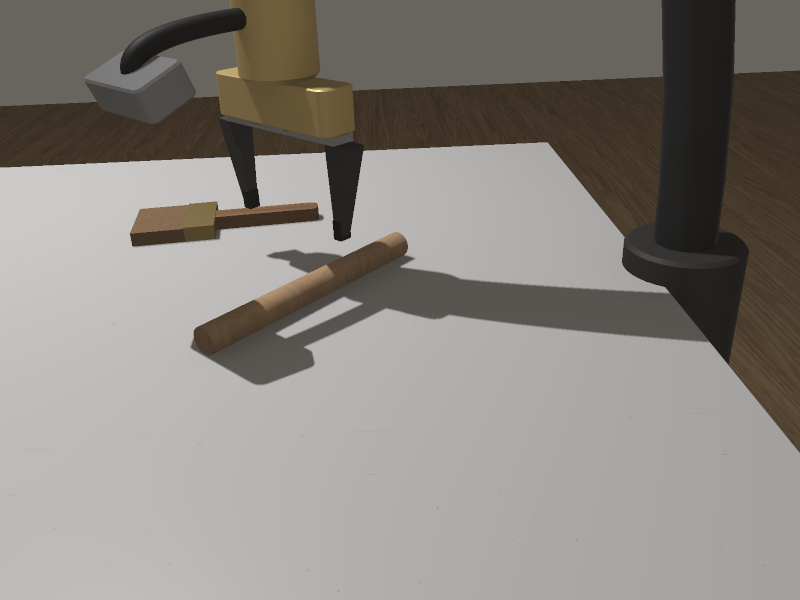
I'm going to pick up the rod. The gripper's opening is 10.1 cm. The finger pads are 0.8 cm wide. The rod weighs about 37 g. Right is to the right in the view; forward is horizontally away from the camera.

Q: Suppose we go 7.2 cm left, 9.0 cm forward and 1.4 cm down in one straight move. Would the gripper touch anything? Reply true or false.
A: false
